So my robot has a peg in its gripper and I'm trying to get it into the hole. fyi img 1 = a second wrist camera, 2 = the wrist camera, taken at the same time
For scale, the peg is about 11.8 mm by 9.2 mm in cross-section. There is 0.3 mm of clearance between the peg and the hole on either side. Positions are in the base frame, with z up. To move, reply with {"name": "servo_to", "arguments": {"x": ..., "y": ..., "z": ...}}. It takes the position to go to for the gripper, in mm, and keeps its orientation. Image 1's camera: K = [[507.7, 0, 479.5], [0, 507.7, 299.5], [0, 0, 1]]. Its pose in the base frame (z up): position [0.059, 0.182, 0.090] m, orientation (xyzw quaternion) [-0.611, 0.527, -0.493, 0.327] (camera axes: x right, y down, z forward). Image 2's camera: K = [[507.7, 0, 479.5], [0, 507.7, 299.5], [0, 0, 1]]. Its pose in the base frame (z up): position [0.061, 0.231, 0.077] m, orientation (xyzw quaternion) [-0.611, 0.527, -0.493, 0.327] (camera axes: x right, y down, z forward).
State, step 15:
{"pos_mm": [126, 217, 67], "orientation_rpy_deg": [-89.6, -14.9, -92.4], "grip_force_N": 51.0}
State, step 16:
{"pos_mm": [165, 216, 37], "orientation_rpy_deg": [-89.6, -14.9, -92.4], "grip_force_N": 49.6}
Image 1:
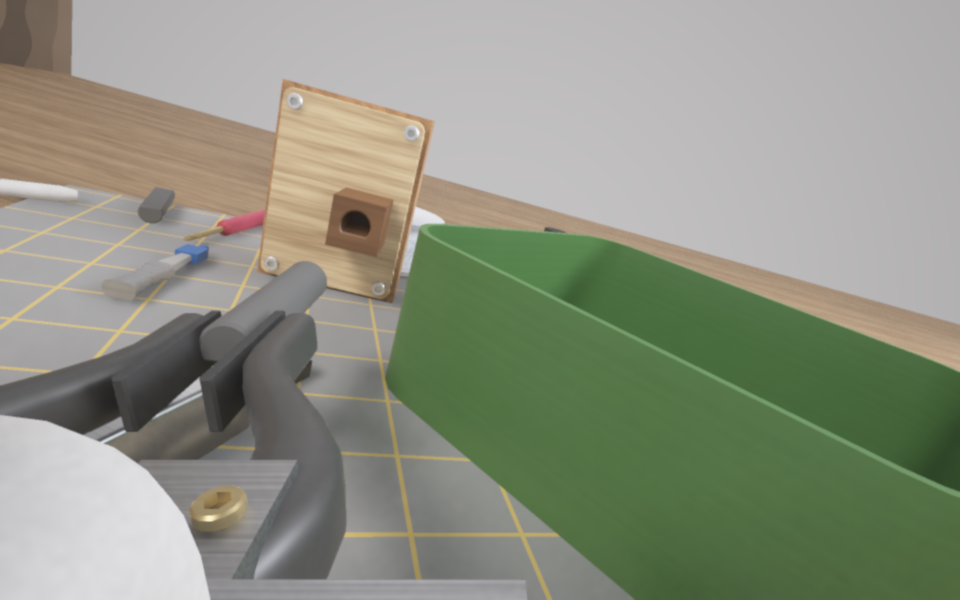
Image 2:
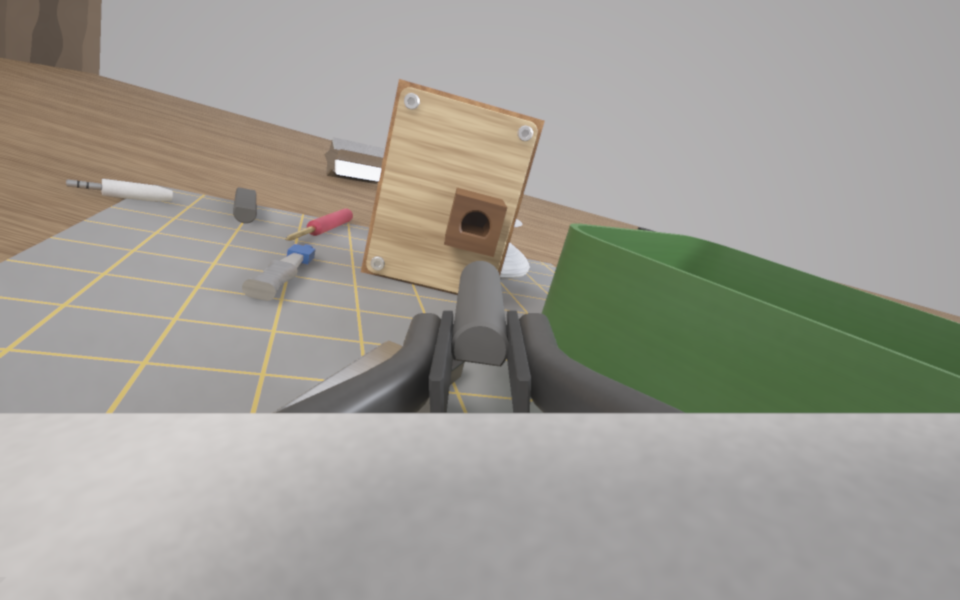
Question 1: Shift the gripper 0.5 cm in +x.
{"name": "servo_to", "arguments": {"x": 170, "y": 216, "z": 37}}

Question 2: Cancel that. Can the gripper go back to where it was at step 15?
{"name": "servo_to", "arguments": {"x": 126, "y": 217, "z": 67}}
